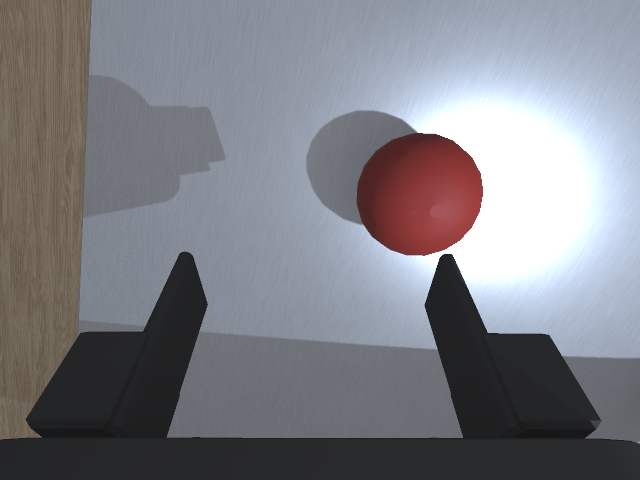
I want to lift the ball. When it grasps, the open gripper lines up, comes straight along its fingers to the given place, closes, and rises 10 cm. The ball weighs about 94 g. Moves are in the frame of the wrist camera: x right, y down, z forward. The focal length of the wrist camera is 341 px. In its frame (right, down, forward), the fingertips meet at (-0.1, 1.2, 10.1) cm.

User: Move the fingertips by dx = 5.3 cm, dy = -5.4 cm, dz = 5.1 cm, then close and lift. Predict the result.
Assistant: It slips out as the fingers close.

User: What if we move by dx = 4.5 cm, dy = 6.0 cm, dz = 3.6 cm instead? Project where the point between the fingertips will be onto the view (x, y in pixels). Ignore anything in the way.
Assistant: (428, 418)

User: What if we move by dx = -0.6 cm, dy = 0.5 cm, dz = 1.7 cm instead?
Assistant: (299, 287)

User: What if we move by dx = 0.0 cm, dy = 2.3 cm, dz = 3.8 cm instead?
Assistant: (317, 325)

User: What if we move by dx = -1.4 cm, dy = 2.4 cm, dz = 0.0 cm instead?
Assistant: (271, 360)

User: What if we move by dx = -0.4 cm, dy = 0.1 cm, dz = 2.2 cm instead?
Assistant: (307, 274)

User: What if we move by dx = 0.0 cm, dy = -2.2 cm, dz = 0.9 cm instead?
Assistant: (316, 208)

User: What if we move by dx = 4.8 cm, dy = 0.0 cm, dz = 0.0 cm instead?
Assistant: (478, 279)
